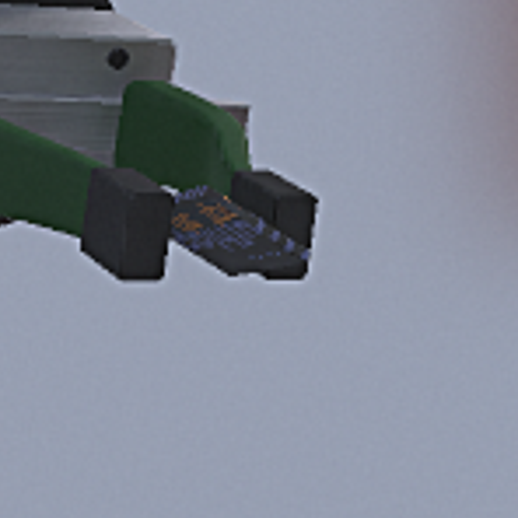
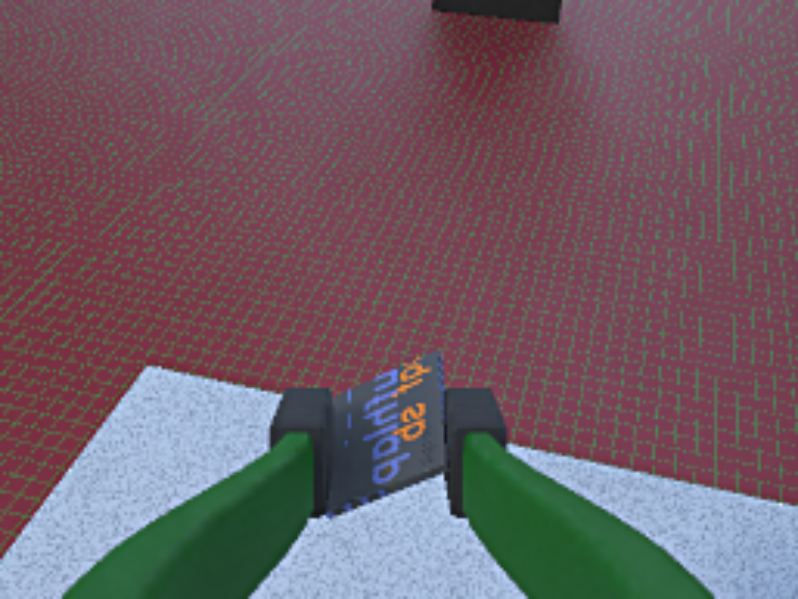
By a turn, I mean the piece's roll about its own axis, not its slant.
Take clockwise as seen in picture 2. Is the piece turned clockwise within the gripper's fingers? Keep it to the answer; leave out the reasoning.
no
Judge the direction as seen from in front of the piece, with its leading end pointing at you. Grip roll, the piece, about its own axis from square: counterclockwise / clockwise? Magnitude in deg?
29.8° clockwise
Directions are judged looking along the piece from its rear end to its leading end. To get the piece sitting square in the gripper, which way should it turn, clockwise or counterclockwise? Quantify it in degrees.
29.8° clockwise
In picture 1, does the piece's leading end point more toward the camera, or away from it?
toward
